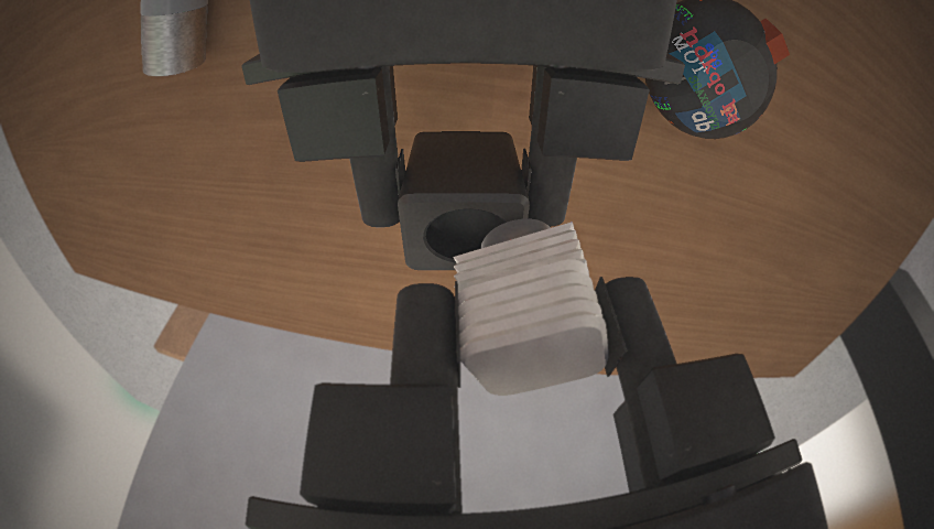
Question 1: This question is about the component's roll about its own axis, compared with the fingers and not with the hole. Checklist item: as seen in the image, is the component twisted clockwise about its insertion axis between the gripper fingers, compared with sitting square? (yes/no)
No
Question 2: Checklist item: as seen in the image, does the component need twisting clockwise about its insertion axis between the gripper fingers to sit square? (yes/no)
Yes
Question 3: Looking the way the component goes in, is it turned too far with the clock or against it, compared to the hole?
Against it
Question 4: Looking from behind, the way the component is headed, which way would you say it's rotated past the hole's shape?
Counterclockwise.
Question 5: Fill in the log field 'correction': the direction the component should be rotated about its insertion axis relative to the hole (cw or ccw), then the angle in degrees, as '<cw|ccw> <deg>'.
cw 21
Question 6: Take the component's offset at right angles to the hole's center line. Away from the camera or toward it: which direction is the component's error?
Away from the camera.
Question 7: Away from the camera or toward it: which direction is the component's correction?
Toward the camera.
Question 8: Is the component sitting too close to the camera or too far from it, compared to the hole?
Too far
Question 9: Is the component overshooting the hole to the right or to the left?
right
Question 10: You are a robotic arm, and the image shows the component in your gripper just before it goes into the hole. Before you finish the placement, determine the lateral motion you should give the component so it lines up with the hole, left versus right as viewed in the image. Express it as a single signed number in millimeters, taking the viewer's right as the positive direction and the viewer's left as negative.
-13 mm
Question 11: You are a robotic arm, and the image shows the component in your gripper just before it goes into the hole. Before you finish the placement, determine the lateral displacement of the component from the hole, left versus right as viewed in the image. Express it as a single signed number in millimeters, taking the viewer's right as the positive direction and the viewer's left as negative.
+13 mm
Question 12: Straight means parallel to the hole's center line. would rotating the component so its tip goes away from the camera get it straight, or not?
yes
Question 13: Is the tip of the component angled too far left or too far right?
Too far left
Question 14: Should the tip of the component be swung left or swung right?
It should be swung right.
